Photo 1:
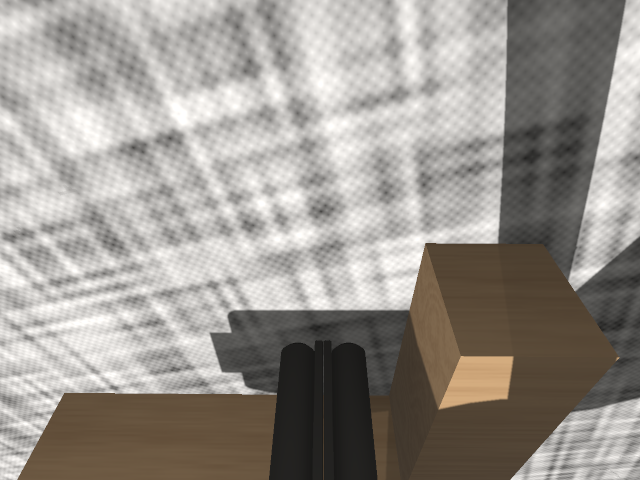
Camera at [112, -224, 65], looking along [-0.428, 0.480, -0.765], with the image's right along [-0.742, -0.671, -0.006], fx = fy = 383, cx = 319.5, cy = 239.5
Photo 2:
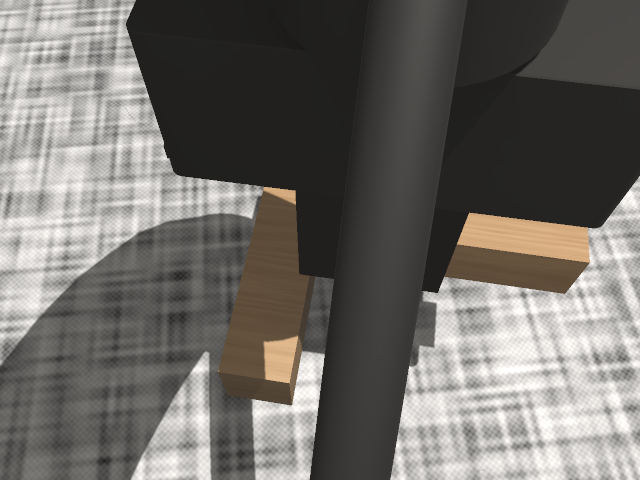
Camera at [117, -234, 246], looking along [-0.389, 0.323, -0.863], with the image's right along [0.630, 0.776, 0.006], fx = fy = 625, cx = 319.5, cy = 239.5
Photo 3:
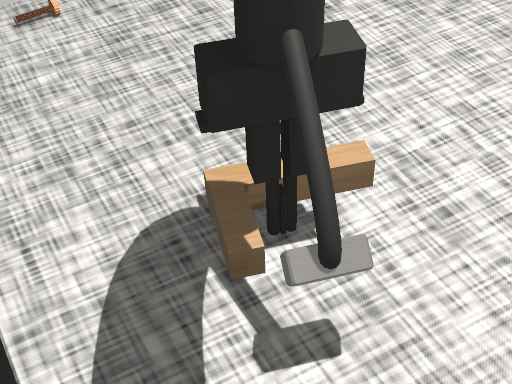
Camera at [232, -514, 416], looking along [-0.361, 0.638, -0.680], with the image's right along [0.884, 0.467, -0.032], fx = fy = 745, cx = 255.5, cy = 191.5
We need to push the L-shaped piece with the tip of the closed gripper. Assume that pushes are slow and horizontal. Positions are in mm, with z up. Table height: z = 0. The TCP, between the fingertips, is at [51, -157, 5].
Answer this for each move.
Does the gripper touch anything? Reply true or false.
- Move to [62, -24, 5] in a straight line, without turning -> true
